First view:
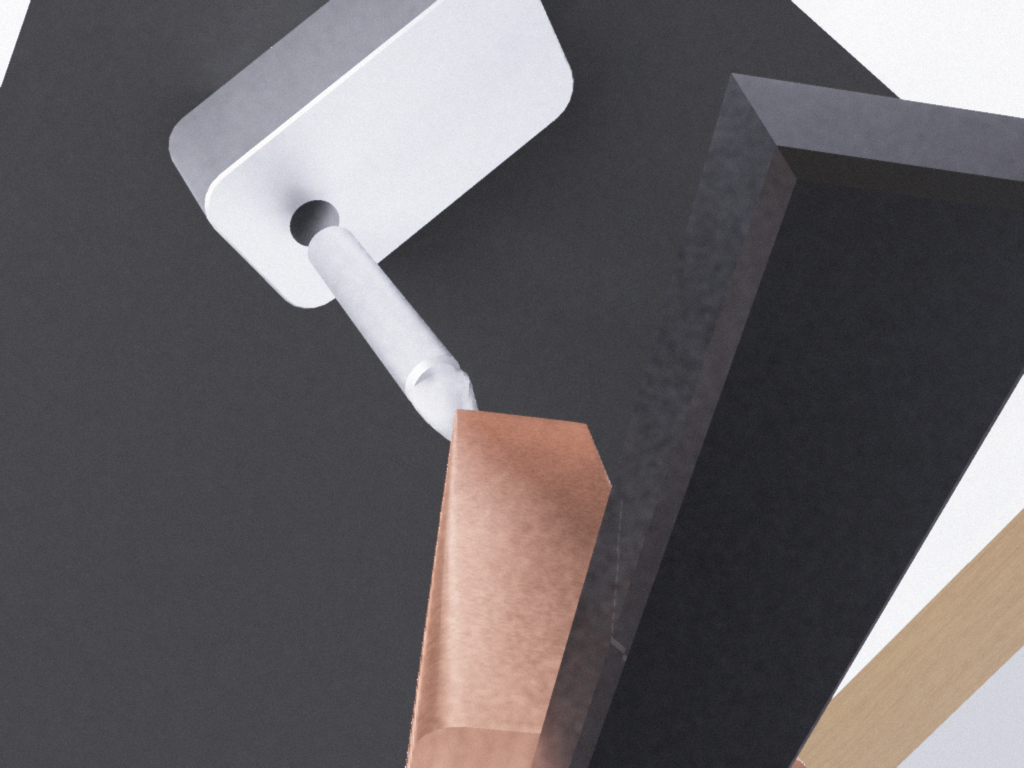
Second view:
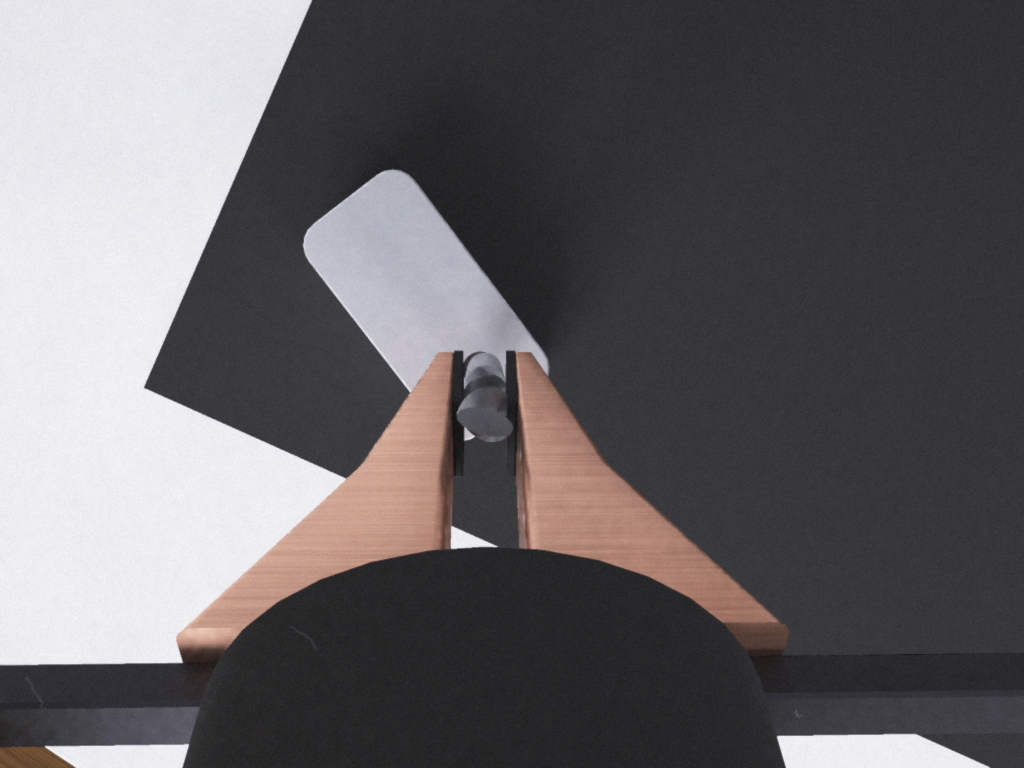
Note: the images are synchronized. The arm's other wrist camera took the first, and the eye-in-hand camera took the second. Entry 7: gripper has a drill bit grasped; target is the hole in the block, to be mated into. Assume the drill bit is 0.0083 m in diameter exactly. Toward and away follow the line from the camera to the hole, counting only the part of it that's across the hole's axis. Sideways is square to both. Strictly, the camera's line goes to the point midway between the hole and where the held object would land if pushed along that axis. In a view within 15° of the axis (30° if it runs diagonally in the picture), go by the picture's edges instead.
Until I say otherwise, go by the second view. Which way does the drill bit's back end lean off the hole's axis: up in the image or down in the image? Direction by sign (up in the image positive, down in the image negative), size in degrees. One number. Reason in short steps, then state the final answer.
Leading end at (484, 369)
50 mm back along its center line: (484, 393)
If it were straight, that would be at (484, 393)
The difference has a component of 0.0 px down in the image
At about 5.49 px/mm, that's 0.0 / 5.49 = 0.0 mm
Its back end leans asin(0.0 / 50) = 0° that way
=> 0

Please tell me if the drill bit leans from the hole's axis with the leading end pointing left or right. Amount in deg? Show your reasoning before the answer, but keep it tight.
Leading end at (484, 369)
50 mm back along its center line: (484, 393)
If it were straight, that would be at (484, 393)
The difference has a component of 0.0 px right
At about 5.52 px/mm, that's 0.0 / 5.52 = 0.0 mm
Its back end leans asin(0.0 / 50) = 0° that way
=> 0°

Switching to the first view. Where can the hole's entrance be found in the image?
(315, 223)

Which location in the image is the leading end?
(330, 246)

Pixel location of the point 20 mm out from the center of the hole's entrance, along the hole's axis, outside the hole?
(361, 283)

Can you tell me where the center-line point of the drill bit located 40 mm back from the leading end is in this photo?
(438, 387)

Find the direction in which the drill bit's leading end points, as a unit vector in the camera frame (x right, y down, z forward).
[-0.49, -0.57, 0.66]

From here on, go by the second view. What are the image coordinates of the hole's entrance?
(480, 369)

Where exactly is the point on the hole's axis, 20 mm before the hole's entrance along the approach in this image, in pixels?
(479, 376)

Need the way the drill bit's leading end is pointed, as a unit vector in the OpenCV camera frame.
[-0.03, -0.10, 0.99]

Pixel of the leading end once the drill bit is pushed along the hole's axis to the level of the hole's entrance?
(484, 367)

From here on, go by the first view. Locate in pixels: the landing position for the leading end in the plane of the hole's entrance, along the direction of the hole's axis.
(316, 229)
